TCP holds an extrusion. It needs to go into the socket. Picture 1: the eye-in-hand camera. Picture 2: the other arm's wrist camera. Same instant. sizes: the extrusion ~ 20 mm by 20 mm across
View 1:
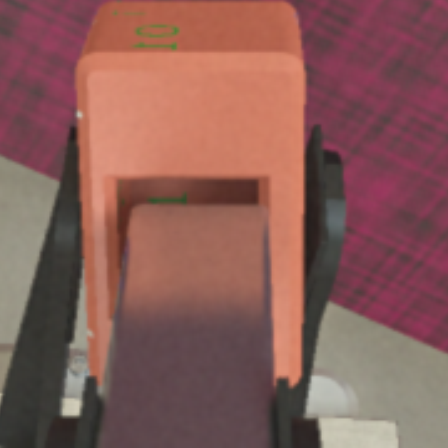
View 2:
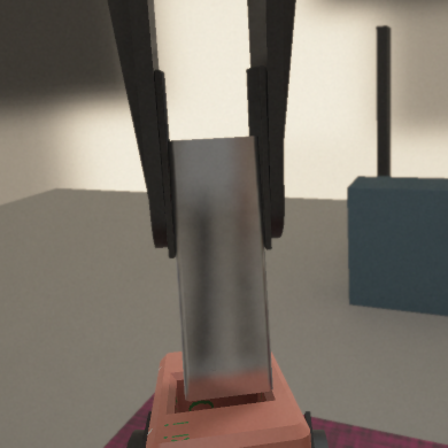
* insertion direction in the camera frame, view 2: [0.07, 1.00, 0.00]
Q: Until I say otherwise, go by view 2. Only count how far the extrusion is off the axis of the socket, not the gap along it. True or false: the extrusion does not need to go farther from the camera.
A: False
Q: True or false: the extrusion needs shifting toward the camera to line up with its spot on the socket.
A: False
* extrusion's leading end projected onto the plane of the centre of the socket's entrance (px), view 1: (201, 254)
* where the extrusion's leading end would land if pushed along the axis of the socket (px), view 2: (227, 386)
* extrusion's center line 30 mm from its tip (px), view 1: (191, 424)
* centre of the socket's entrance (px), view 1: (187, 248)
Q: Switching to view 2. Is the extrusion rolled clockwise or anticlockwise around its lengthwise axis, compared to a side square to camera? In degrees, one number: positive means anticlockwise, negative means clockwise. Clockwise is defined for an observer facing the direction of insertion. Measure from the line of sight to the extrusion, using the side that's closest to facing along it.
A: +2.8
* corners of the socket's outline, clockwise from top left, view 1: (114, 184), (258, 184), (258, 310), (118, 310)
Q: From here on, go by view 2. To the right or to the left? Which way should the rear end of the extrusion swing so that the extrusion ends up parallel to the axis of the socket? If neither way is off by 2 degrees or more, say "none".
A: none
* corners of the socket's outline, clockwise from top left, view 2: (176, 374), (255, 365), (267, 398), (173, 410)
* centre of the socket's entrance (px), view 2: (218, 385)
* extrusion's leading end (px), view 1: (200, 263)
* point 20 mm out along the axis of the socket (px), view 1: (179, 338)
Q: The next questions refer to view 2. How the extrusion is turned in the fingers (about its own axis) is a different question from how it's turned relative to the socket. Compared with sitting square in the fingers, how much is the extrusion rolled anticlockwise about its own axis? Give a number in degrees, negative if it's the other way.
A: 0.0
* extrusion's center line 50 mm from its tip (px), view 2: (213, 171)
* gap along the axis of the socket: 2.2 mm
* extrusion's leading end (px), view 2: (226, 377)
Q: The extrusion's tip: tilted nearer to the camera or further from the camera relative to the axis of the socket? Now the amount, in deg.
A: further, 2.8 degrees
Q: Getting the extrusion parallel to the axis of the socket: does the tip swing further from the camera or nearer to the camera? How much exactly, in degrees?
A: nearer, 2.8 degrees
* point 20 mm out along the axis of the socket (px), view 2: (213, 303)
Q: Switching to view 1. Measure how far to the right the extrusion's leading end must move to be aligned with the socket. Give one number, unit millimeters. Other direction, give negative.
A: -2.1
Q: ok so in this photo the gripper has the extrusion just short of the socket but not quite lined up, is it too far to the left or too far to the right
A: too far to the right
